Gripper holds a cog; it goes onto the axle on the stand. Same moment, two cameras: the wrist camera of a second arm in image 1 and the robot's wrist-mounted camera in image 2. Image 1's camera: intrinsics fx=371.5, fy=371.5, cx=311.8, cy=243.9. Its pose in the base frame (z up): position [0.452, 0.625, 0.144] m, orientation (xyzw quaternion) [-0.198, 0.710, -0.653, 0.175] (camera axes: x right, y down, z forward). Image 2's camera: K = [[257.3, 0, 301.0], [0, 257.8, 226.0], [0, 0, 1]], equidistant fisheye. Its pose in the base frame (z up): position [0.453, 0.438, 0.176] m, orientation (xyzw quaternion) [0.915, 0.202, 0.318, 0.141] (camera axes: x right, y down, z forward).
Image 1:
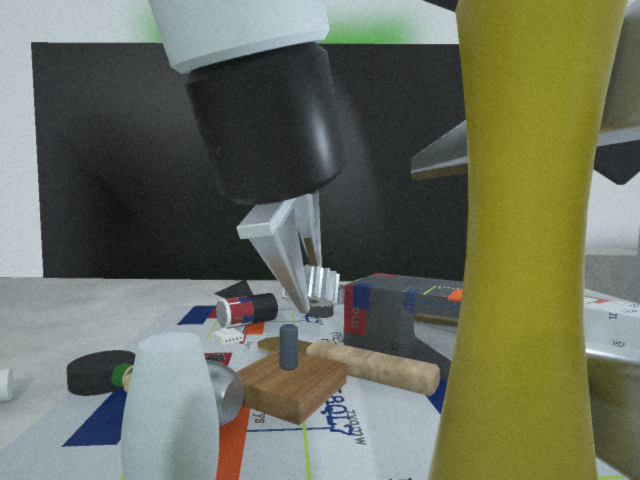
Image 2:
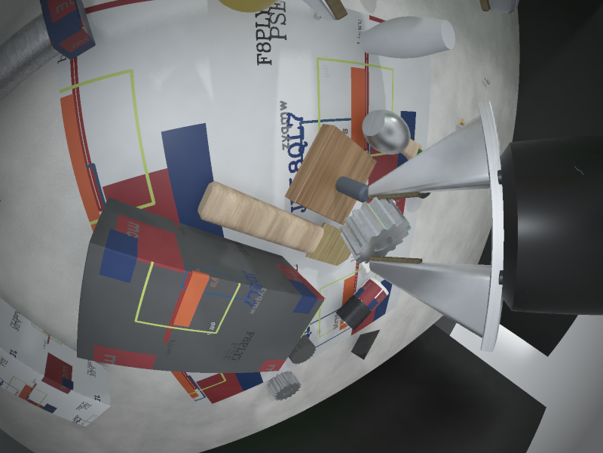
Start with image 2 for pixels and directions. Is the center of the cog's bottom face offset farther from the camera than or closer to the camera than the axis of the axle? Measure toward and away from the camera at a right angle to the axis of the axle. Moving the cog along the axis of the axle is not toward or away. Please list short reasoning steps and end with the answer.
Image 2: leading end at x=367, y=219, axle at x=367, y=195
Image 1: leading end at x=309, y=301, axle at x=288, y=325
Let g be the gap along the axis, d the offset away from image 2's camera, and s the offset downward in image 2
s ≈ 12.1 mm
In image 2 it looks 5.0 mm out along the axis: 0.77 g + 0.64 d - 0.03 s = 5.0
In image 1 it looks 11.9 mm across the axis (right is positive): -0.87 d + 0.5 s = 11.9
Solving: g = 12.6 mm, d = -6.7 mm
=> closer
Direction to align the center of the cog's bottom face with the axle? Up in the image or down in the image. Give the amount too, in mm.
12.1 mm up
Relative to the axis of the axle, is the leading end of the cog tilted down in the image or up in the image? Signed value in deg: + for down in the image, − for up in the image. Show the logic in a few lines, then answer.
Leading end at x=367, y=219
10 mm back along its center line: x=376, y=233
If it were straight, that would be at x=380, y=226
The difference has a component of 8.2 px down in the image
At about 1.95 px/mm, that's 8.2 / 1.95 = 4.2 mm
Its tail end leans asin(4.2 / 10) = 25° that way, so its leading end points up in the image
=> -25
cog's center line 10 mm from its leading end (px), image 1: x=310, y=284
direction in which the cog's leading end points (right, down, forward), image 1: [-0.11, 0.93, -0.34]
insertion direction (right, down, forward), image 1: [-0.01, 1.00, 0.08]
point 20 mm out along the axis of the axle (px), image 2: x=393, y=206
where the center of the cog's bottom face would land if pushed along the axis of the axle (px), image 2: x=351, y=210
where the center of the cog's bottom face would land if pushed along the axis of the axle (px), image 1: x=308, y=322
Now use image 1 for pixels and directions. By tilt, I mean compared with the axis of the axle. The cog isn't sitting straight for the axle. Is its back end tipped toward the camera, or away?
Away
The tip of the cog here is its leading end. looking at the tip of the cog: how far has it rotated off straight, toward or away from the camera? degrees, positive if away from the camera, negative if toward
-25°
